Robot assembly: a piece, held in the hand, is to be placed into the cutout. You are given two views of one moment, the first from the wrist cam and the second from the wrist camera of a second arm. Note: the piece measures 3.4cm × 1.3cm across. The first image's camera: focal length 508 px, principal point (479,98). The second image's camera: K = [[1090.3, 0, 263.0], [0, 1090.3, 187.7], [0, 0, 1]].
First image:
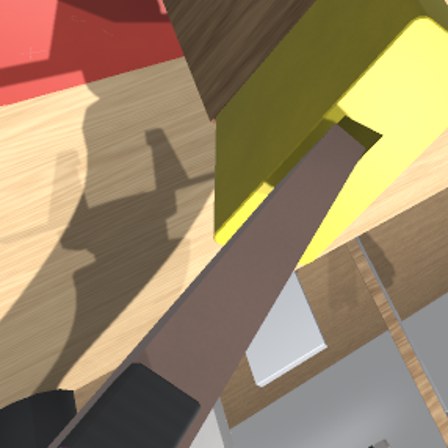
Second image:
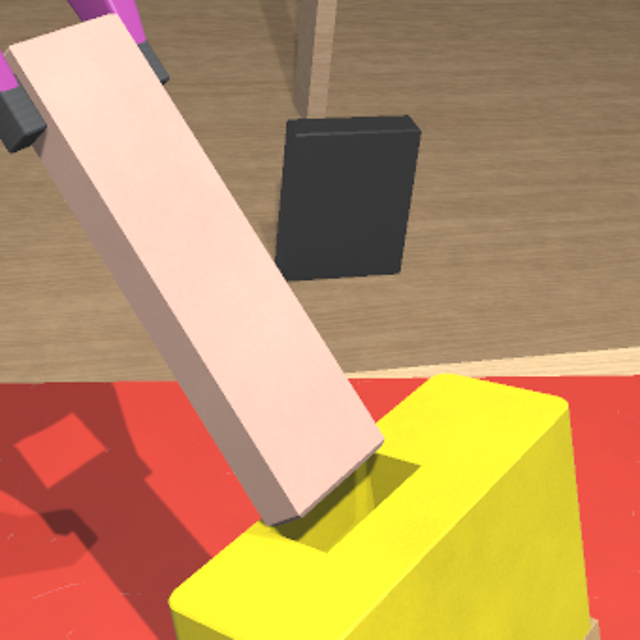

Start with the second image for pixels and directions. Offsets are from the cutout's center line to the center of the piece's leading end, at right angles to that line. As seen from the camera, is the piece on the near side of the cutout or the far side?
far
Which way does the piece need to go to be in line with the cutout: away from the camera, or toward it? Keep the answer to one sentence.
It needs to go toward the camera.
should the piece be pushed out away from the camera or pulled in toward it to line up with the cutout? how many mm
pulled in toward the camera, 1 mm
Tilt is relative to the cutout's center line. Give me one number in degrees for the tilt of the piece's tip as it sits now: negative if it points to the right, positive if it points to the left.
-22°
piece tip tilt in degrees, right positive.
22
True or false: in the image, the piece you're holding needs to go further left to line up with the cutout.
False
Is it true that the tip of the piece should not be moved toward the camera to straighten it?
Yes
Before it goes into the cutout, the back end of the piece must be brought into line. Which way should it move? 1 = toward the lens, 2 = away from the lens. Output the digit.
1
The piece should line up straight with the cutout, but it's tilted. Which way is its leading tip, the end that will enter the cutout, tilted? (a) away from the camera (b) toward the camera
b
